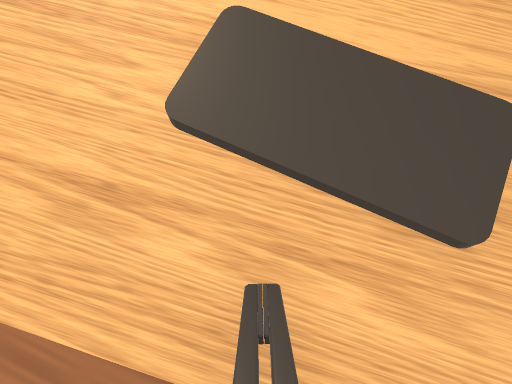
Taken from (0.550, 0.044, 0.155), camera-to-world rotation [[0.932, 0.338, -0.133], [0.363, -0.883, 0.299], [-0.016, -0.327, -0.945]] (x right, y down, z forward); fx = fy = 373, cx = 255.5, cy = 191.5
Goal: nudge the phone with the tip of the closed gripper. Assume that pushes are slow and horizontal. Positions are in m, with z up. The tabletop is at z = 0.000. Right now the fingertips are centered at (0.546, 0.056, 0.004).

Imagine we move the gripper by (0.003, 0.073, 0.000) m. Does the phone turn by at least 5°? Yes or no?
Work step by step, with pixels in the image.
The push goes from (262, 287) to (327, 135).
In the image, it goes mostly up.
The center of mass is at (338, 115).
The push's line passes through the center of mass.
Pushing up, through the center of mass, slides it with almost no turn.
Answer: No

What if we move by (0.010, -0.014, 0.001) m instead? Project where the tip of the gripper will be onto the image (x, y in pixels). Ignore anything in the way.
(273, 333)
